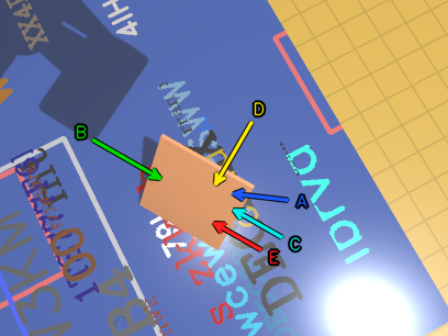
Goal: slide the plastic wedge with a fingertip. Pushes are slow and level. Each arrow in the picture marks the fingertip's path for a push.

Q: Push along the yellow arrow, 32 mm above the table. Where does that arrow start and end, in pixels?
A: From (251, 122) to (216, 183)

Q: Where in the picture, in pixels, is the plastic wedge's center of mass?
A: (198, 189)

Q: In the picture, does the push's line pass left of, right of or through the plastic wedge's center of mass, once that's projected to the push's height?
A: Right of it

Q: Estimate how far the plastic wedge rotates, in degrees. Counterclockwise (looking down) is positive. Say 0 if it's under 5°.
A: -17
